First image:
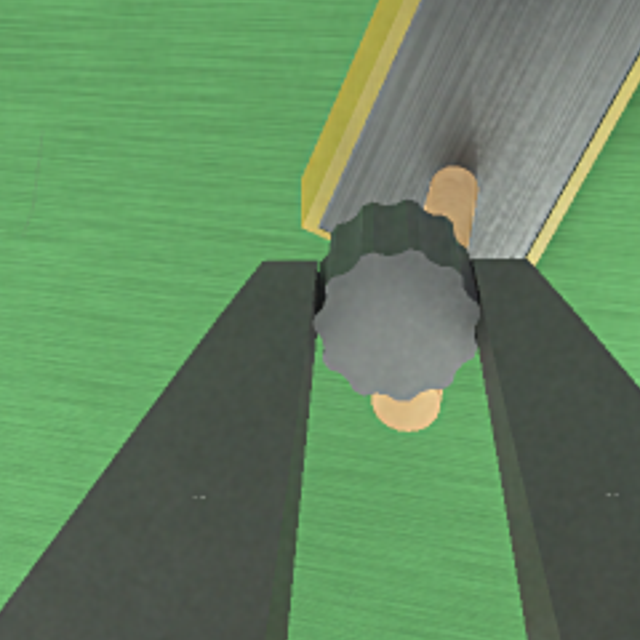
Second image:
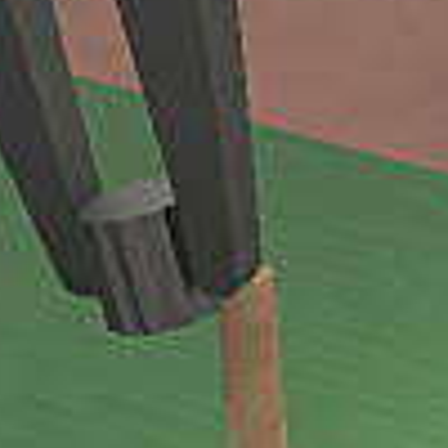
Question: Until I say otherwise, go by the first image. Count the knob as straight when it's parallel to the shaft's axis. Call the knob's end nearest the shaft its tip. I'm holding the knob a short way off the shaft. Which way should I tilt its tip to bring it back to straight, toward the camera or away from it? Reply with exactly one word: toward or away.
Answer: toward

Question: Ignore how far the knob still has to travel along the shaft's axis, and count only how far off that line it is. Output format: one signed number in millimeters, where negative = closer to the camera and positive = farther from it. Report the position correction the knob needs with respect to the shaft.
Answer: 17.4

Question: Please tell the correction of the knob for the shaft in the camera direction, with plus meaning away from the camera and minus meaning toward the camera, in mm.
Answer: +17.4 mm

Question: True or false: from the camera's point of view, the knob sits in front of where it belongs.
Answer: True

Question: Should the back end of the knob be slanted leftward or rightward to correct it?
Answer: It should be slanted leftward.

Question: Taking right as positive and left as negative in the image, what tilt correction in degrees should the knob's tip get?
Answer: 7°

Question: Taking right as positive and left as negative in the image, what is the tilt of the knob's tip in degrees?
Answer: -7°

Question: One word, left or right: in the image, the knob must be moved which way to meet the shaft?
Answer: right

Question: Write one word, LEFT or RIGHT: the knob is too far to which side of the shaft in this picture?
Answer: LEFT

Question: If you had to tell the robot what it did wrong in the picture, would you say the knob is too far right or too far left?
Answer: I'd say it's too far left.
